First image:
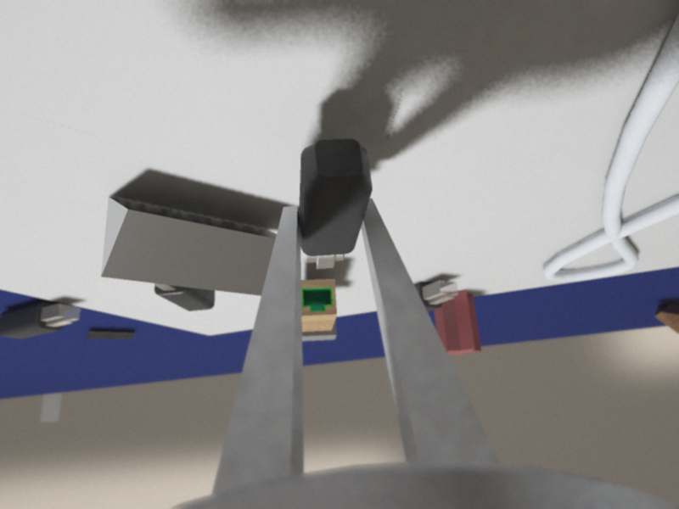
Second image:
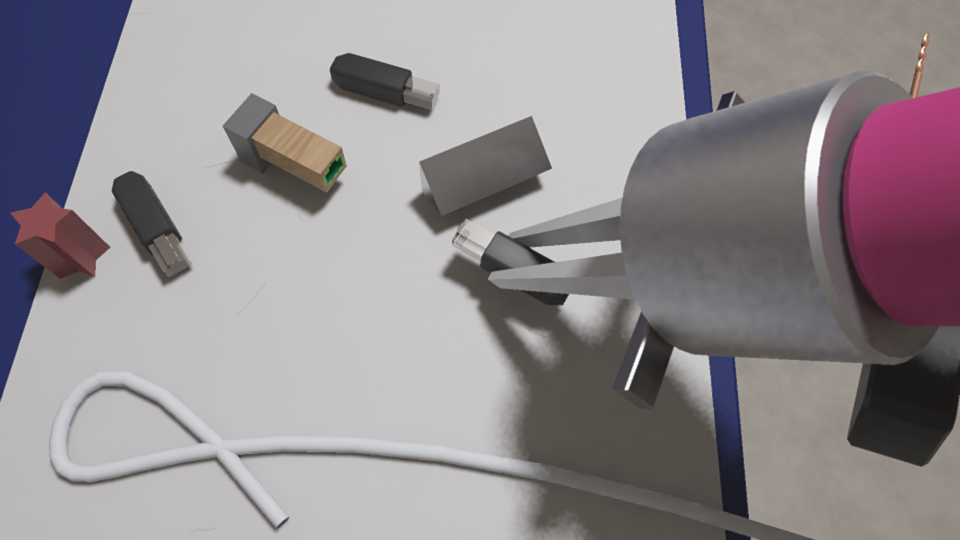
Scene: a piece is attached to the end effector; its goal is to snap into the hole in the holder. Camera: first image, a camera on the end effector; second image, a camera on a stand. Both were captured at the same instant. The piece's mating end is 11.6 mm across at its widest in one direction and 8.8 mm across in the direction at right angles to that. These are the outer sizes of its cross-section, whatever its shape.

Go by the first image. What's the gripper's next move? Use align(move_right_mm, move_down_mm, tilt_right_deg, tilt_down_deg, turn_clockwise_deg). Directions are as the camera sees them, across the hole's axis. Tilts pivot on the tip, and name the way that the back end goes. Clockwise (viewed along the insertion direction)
align(0.4, -1.9, 0, 2, 2)
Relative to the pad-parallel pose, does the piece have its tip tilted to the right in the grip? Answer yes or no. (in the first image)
no
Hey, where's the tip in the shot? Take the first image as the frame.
(323, 251)
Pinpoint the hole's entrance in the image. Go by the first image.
(317, 297)
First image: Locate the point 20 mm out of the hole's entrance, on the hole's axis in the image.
(319, 284)
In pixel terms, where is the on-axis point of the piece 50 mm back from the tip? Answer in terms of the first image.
(337, 167)
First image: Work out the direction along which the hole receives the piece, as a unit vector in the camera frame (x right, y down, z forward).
[-0.08, 0.33, 0.94]
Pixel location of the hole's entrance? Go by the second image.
(334, 170)
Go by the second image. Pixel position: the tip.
(458, 232)
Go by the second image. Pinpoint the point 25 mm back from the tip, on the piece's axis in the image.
(509, 260)
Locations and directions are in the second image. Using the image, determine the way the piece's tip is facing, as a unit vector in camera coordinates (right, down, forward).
[-0.86, -0.48, 0.15]
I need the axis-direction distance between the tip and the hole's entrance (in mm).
64.5 mm
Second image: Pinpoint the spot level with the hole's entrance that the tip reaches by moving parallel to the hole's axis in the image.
(334, 166)
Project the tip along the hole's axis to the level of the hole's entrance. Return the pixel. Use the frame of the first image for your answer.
(316, 301)
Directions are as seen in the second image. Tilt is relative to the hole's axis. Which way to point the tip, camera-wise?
Away from the camera.
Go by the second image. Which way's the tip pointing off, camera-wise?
Toward the camera.
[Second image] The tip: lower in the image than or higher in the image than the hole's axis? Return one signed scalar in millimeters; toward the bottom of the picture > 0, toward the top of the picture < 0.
-1.3
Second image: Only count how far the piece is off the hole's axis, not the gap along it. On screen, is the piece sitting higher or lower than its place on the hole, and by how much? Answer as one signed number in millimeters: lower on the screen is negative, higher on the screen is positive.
+1.3 mm
